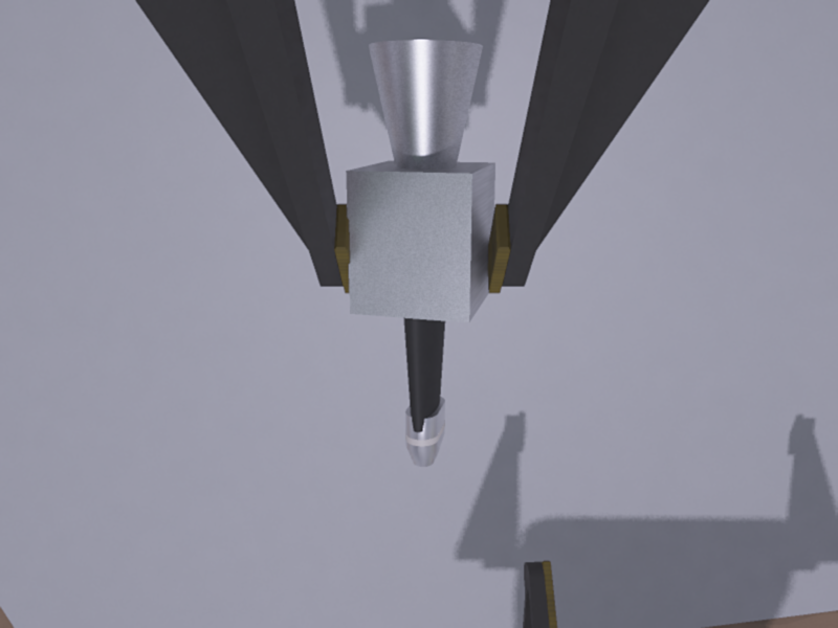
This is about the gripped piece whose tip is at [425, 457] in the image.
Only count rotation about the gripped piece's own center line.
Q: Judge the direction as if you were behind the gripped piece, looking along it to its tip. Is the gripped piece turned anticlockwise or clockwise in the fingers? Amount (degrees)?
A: Clockwise, 14°
